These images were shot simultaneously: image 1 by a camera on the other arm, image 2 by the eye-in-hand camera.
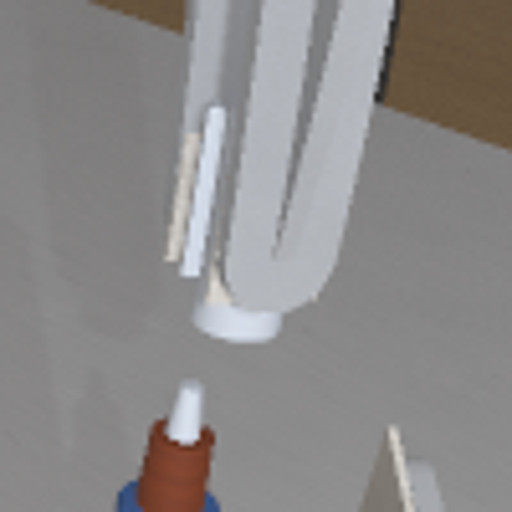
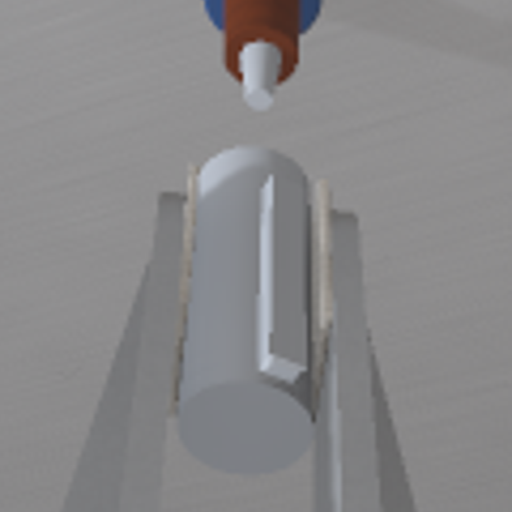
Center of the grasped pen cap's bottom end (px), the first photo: (234, 322)
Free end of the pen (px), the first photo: (192, 385)
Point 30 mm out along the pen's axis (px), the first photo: (227, 191)
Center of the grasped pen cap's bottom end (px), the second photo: (253, 188)
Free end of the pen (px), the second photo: (259, 99)
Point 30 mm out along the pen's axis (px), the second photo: (253, 292)
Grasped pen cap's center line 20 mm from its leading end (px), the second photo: (248, 325)
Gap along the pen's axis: 10.0 mm
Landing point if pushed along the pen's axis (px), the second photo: (255, 130)
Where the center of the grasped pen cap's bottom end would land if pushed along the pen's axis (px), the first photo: (222, 383)
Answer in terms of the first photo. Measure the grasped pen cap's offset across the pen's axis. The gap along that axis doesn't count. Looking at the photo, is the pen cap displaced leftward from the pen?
No
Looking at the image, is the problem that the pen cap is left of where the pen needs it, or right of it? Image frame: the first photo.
It's right of it.
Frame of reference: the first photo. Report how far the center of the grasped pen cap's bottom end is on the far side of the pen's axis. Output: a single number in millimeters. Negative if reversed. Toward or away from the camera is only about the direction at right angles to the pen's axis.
2.3
